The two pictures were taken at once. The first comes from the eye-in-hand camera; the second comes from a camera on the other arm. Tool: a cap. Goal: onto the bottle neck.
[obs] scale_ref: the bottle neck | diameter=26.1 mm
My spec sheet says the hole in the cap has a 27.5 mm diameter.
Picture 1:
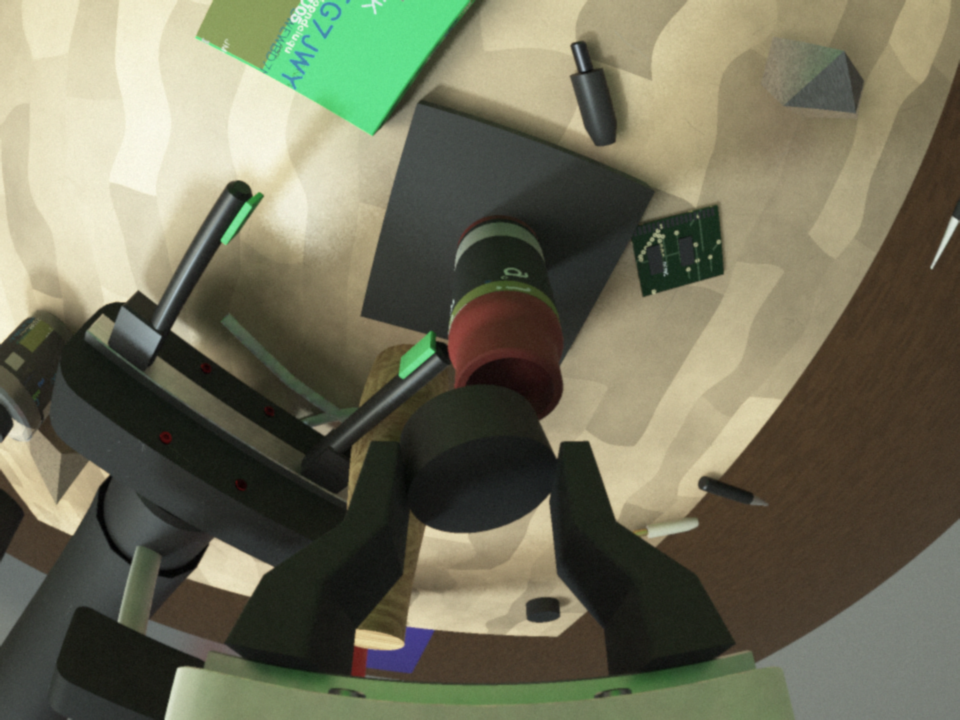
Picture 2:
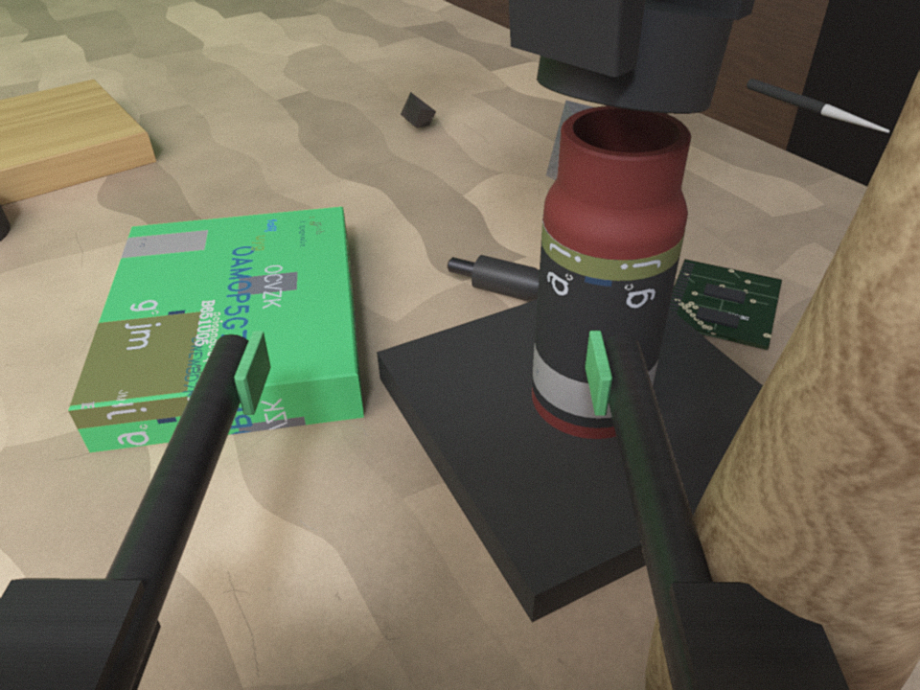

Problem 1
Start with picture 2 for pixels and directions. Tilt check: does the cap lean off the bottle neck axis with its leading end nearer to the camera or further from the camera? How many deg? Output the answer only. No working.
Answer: Nearer, 12°

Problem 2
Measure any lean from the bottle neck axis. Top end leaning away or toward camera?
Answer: away

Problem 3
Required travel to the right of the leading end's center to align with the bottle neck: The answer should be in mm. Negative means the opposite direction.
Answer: 2

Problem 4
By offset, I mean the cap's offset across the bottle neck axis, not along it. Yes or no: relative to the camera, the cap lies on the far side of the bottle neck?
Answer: No

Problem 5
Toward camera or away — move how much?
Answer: 10 mm away from the camera.

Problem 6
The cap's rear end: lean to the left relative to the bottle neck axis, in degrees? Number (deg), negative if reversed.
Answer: -5

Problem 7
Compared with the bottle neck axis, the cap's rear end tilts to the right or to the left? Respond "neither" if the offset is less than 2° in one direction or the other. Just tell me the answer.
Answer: Right
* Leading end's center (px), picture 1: [469, 438]
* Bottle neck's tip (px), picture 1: [509, 392]
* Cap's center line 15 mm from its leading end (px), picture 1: [485, 490]
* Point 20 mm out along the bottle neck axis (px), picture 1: [513, 458]
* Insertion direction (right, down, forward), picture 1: [0.00, -0.62, 0.78]
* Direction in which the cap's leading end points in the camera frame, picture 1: [-0.23, -0.58, 0.78]
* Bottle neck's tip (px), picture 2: [625, 129]
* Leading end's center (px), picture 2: [621, 92]
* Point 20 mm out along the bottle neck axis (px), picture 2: [639, 26]
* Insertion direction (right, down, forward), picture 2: [0.02, 0.76, 0.64]
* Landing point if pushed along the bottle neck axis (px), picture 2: [614, 149]
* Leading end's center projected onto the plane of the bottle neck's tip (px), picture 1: [470, 404]

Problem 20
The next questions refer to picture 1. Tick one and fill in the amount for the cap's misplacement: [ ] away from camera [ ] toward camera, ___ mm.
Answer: Away from camera, 3 mm

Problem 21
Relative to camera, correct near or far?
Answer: Near
